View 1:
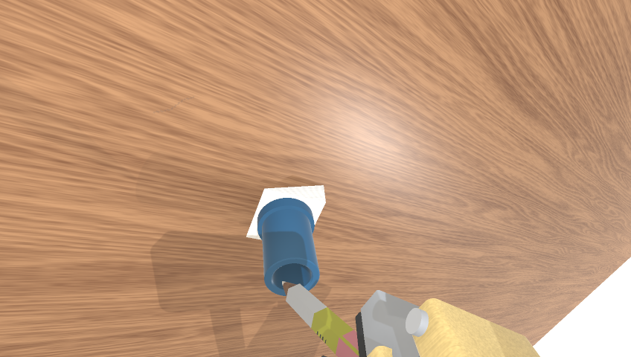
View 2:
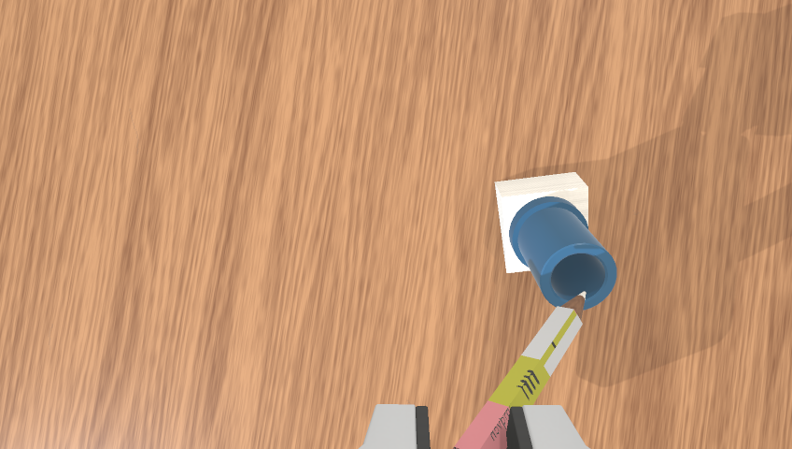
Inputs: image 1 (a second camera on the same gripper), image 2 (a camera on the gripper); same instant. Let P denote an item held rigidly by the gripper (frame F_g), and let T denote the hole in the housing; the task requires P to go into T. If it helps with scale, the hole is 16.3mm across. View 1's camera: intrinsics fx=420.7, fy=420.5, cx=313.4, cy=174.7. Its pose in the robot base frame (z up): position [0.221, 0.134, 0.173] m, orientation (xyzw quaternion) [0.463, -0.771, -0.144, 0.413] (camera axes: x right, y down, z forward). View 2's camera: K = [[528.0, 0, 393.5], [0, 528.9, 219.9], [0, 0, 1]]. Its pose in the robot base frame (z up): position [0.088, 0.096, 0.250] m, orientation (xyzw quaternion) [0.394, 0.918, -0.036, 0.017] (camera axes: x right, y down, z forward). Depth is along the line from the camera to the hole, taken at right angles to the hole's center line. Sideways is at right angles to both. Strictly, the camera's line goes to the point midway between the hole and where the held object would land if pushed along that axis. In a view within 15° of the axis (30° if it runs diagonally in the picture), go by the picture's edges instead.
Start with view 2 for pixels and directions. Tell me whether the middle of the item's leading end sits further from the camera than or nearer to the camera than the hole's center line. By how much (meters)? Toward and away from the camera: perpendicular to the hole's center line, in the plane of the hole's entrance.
0.0039 m further
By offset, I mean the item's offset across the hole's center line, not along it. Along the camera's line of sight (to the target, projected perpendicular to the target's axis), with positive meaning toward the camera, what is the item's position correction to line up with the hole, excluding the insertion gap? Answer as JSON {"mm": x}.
{"mm": 3.9}
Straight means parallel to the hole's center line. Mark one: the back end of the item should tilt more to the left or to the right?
right
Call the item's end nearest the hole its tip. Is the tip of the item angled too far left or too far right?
Too far right
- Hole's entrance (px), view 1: (292, 278)
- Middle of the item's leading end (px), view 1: (282, 282)
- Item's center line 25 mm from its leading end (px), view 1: (303, 301)
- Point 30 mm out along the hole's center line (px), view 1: (299, 342)
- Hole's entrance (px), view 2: (578, 278)
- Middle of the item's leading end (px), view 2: (584, 292)
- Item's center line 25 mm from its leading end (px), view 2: (557, 332)
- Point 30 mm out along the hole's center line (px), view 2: (617, 334)
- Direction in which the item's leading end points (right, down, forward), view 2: [0.56, -0.32, 0.77]
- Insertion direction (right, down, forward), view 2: [0.01, -0.36, 0.93]
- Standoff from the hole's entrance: 0.0020 m
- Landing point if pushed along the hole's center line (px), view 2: (582, 289)
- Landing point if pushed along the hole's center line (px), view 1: (282, 278)
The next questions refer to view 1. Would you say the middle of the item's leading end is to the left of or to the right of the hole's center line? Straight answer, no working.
Left
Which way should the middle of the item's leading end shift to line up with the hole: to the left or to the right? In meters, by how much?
0.0040 m right
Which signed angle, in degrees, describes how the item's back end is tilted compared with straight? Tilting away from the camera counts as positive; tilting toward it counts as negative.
-30°
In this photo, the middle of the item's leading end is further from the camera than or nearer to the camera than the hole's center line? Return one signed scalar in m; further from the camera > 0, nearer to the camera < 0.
-0.0005
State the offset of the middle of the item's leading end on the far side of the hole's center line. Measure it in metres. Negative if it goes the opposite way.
-0.0005
